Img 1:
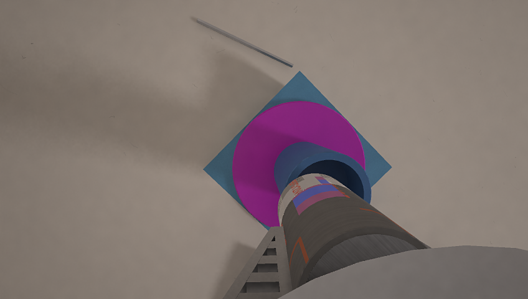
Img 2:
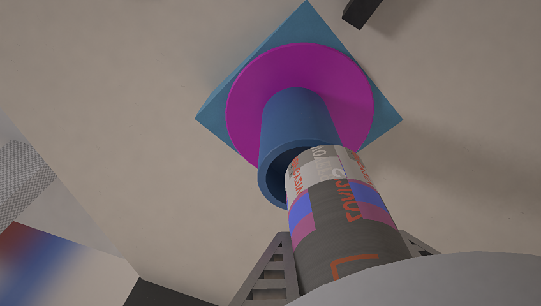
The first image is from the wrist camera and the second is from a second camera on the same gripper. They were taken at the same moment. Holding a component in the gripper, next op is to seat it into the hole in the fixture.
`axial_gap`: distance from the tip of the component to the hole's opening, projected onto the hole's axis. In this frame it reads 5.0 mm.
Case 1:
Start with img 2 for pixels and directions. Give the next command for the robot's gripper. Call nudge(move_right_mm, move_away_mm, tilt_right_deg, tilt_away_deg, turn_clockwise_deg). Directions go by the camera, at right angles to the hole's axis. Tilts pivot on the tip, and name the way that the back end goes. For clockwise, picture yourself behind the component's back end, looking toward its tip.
nudge(-8.4, 2.7, -1, -1, 0)
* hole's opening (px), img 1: x=328, y=195
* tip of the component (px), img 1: x=314, y=209
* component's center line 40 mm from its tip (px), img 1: x=341, y=253
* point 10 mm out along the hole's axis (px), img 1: x=334, y=202
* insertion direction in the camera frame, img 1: [-0.04, -0.10, 0.99]
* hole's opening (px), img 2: x=304, y=179
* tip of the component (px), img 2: x=324, y=177
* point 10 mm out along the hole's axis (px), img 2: x=306, y=194
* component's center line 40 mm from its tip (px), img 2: x=349, y=264
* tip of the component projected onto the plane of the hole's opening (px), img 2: x=322, y=170
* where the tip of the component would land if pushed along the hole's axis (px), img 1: x=311, y=206
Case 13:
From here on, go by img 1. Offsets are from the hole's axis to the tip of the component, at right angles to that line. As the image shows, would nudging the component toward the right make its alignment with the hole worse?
No
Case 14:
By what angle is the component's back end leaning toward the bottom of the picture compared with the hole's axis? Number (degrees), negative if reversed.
-1
